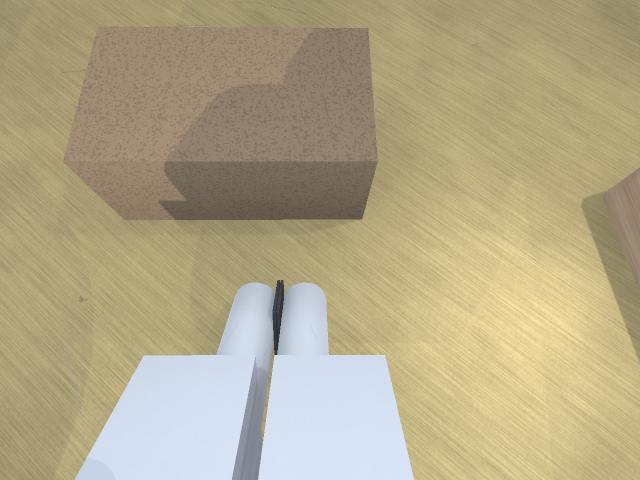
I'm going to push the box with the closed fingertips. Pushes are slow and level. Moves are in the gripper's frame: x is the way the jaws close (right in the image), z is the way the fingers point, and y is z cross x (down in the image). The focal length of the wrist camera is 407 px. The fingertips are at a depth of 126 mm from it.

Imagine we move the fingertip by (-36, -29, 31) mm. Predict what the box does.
It slides, and turns clockwise by about 20° (seen from above).

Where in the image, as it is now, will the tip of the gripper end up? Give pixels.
(180, 180)

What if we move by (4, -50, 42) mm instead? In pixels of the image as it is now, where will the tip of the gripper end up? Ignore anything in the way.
(295, 113)
